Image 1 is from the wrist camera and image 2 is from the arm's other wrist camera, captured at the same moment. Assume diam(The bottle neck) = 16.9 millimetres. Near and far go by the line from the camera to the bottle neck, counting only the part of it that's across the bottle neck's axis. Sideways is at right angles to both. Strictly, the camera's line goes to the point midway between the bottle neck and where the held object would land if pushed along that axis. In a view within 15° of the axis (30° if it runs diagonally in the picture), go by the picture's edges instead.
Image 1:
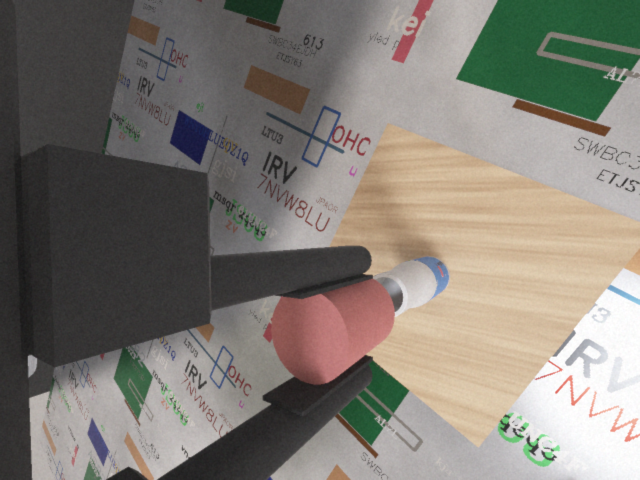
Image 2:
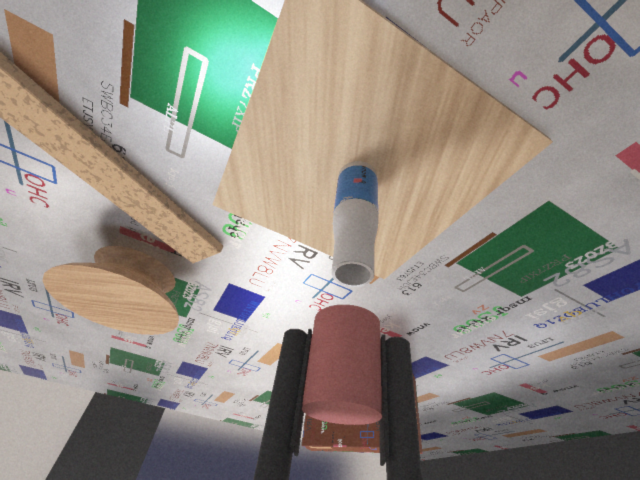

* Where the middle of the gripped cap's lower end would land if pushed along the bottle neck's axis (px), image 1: [385, 298]
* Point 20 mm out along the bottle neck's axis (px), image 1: [361, 306]
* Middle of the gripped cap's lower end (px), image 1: [360, 310]
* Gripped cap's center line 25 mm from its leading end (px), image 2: [342, 398]
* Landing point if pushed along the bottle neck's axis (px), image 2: [349, 274]
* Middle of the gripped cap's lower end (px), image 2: [347, 321]
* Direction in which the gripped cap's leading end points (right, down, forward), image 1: [0.53, -0.03, 0.85]
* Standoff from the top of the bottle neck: 20.3 mm
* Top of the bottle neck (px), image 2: [352, 275]
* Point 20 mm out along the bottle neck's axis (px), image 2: [350, 320]
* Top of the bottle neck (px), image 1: [385, 295]

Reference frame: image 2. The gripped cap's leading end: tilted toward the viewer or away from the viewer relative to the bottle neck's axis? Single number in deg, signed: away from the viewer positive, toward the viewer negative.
0
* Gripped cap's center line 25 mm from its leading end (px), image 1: [316, 331]
